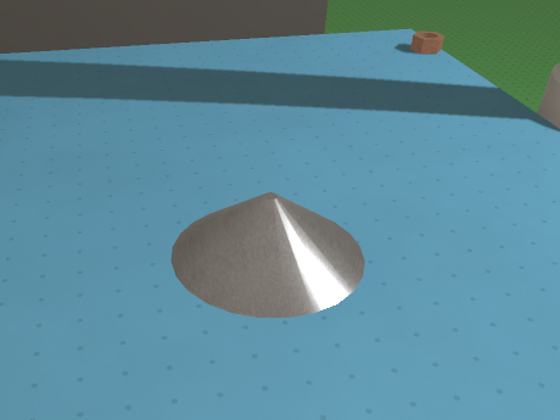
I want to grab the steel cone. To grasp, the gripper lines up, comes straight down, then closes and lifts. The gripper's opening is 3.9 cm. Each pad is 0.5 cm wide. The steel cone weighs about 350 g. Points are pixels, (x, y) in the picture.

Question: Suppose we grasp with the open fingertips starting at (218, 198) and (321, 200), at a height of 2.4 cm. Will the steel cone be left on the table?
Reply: Yes
